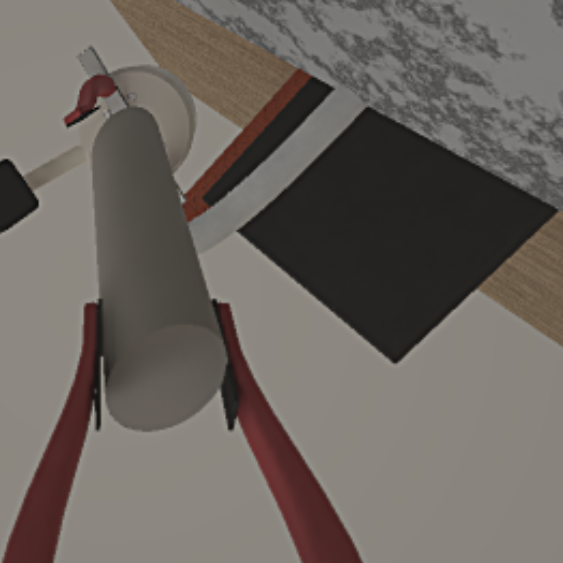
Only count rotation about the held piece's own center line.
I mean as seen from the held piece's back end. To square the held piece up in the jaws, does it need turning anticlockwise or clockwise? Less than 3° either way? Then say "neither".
anticlockwise
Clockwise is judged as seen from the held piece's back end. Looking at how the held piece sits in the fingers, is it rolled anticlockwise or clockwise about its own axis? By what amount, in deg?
clockwise, 19.6°
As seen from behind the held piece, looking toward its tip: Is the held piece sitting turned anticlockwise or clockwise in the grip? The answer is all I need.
clockwise
